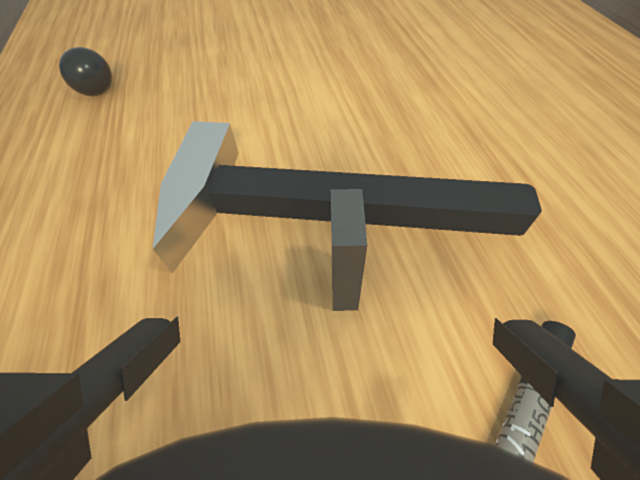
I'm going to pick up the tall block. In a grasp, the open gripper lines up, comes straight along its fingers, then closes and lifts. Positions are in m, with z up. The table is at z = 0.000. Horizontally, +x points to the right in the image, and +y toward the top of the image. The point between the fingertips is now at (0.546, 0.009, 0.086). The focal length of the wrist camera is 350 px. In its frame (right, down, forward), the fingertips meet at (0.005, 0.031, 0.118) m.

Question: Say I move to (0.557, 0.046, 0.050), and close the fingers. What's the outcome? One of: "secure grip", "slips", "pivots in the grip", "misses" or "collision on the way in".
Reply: misses

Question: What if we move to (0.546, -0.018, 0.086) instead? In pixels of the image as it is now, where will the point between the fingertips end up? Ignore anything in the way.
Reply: (335, 416)

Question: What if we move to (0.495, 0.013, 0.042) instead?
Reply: (221, 355)
